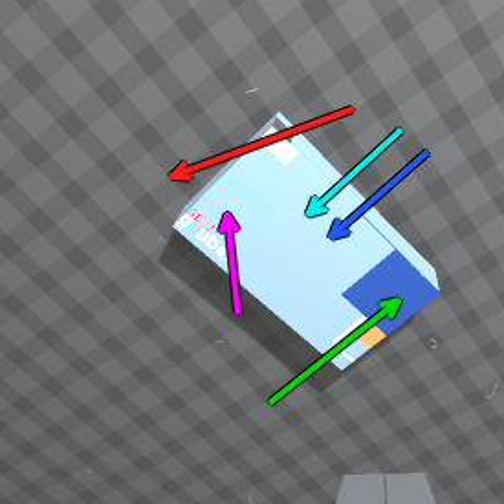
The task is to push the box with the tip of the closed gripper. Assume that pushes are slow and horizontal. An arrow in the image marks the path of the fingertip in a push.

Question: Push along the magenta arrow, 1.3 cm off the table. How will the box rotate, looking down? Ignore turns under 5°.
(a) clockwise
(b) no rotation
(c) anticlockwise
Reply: a
